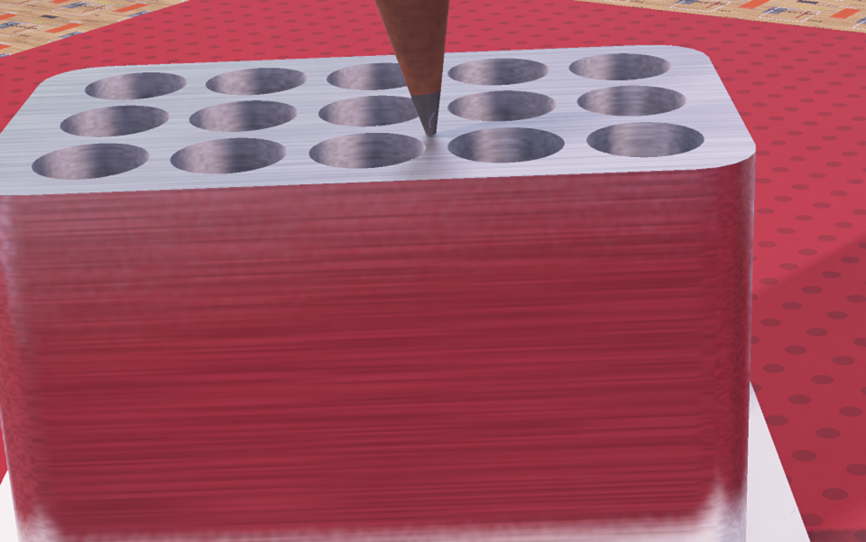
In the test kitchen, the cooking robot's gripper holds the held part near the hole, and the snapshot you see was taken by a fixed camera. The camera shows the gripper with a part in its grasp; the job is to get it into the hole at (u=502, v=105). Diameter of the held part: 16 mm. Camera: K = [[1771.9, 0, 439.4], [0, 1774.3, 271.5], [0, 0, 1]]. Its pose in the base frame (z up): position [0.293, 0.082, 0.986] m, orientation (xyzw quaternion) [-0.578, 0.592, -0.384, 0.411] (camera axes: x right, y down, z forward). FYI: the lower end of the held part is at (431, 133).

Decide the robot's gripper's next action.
Swing the part's top 5° to the right and 4° toward the viewer, pivoting on its lower end. Shift the part 11 mm to the right and 15 mm away from the viewer. Then guide it straight in.
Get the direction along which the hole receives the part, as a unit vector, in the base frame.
[0.00, 0.00, -1.00]
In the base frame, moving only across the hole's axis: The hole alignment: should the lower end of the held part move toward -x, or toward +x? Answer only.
+x
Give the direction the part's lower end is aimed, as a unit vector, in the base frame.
[-0.07, -0.09, -0.99]
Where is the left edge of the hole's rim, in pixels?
(447, 107)
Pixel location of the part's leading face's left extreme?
(425, 134)
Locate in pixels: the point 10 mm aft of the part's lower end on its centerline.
(422, 69)
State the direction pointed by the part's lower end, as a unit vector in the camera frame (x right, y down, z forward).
[0.13, 0.95, 0.30]
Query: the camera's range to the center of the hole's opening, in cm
28.4 cm
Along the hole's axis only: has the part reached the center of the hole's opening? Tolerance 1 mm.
yes
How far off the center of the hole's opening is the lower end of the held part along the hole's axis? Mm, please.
0 mm
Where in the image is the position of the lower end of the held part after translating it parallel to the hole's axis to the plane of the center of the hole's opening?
(431, 135)
